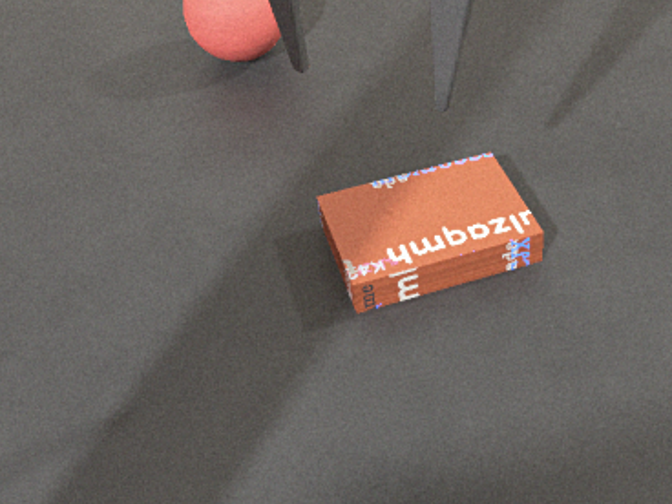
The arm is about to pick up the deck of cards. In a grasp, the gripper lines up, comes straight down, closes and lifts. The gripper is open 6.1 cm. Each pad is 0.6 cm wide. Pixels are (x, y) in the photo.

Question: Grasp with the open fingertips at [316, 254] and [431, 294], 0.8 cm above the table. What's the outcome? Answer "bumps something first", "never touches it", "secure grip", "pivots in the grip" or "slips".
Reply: slips
